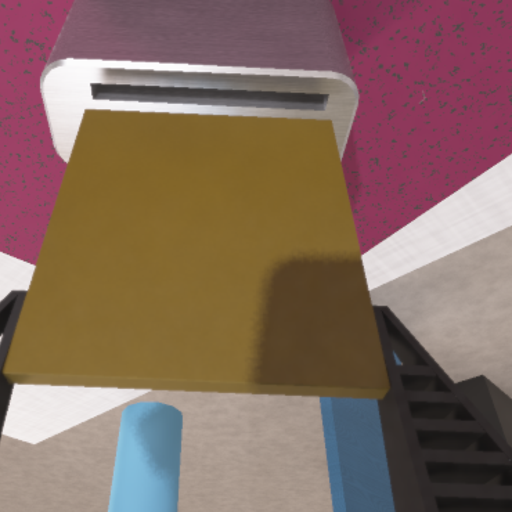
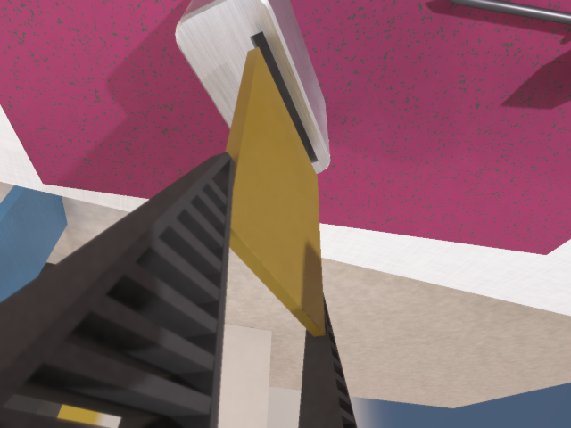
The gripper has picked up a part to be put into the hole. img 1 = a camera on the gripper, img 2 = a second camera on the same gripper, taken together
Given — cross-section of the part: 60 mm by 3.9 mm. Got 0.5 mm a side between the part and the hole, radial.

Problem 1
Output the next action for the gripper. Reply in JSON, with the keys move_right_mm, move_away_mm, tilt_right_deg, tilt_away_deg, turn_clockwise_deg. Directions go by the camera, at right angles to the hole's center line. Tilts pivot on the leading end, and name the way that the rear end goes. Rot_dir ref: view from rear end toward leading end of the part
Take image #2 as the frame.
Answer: {"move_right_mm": 0.3, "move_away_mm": -0.1, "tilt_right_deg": 0, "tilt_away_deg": 0, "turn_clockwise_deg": 0}
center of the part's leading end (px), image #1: (208, 120)
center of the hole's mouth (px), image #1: (209, 97)
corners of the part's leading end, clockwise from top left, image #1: (85, 107), (331, 119), (328, 132), (87, 121)
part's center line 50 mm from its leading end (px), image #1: (201, 281)
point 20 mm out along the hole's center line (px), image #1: (207, 145)
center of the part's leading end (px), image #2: (288, 123)
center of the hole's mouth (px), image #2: (289, 108)
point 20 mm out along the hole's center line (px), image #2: (288, 139)
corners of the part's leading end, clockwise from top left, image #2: (247, 51), (258, 46), (317, 175), (309, 177)
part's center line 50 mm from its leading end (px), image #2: (284, 227)
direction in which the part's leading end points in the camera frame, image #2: [0.03, -0.77, 0.64]
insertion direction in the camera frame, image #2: [0.03, -0.77, 0.64]
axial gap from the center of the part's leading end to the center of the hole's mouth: 9.9 mm
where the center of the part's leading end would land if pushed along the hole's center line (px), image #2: (288, 109)
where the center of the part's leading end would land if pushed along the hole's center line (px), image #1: (209, 98)
